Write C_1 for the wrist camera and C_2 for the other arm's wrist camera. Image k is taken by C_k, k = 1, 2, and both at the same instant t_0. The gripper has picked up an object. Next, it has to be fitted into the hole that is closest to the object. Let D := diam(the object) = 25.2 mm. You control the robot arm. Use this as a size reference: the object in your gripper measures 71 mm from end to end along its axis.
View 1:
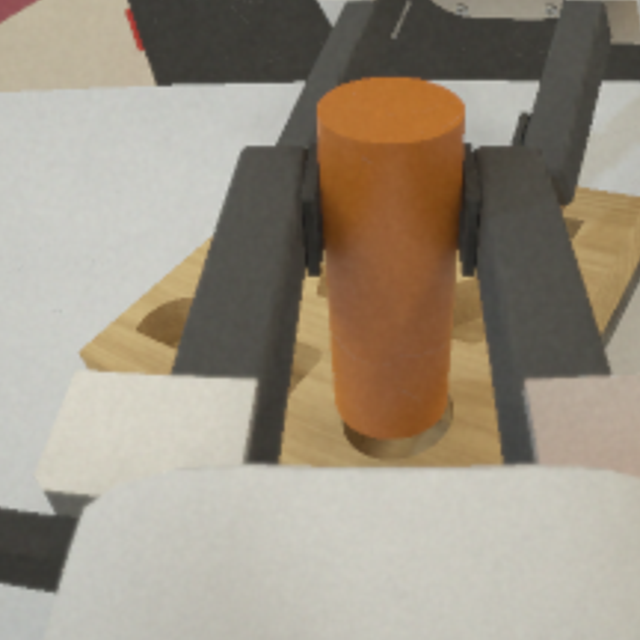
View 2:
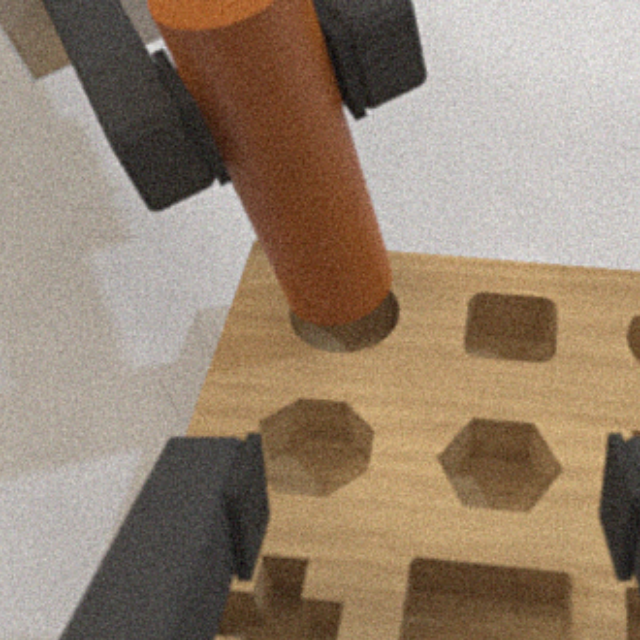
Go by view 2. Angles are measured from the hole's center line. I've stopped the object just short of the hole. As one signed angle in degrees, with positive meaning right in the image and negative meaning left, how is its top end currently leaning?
-11°
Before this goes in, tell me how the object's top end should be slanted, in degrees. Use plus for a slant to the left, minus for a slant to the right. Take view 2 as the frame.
-11°
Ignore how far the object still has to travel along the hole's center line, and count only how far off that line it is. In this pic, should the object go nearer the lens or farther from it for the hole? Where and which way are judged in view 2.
Nearer
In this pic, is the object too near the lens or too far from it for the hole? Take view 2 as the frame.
Too far
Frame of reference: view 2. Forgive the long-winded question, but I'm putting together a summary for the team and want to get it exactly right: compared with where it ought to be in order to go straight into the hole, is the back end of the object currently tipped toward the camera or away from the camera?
Toward
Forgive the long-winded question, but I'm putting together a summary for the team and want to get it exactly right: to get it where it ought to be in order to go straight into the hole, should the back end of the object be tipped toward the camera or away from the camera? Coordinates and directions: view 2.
Away
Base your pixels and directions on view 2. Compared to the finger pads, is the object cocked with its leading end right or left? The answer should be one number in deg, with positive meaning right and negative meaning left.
0
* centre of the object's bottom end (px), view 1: (391, 396)
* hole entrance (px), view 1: (397, 415)
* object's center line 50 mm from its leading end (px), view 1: (391, 209)
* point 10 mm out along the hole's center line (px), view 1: (389, 386)
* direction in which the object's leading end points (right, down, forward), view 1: [0.00, 0.86, 0.52]
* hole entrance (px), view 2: (344, 312)
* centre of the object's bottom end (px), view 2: (339, 282)
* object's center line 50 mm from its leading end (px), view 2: (266, 93)
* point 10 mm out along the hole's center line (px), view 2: (341, 280)
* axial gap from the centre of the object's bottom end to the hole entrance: 8.3 mm
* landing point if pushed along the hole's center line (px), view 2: (342, 308)
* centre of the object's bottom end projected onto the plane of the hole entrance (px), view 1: (398, 419)
